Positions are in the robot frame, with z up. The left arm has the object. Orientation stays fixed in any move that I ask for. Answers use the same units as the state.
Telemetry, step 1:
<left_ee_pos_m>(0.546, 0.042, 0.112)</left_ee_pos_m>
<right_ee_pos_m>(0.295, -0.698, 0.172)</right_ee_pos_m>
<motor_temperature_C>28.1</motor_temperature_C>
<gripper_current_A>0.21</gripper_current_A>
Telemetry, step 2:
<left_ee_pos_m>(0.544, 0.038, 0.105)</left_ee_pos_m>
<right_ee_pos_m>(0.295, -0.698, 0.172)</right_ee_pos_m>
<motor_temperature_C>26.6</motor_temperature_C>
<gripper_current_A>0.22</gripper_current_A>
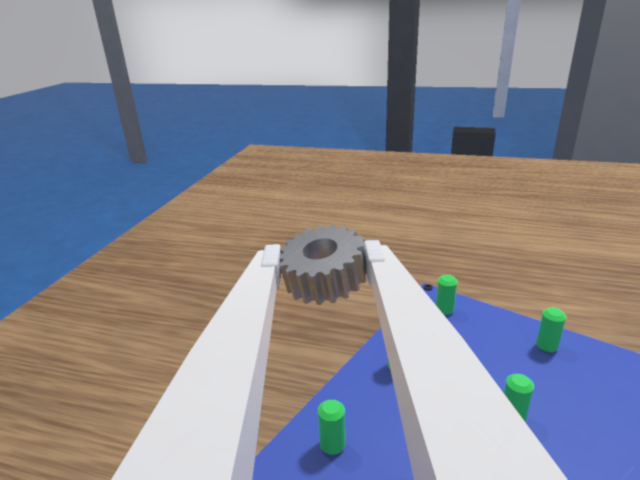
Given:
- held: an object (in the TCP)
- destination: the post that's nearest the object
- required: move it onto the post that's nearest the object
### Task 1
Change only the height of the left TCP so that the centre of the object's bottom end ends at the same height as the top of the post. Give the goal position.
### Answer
(0.544, 0.038, 0.041)
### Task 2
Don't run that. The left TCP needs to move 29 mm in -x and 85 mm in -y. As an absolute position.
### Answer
(0.515, -0.047, 0.105)
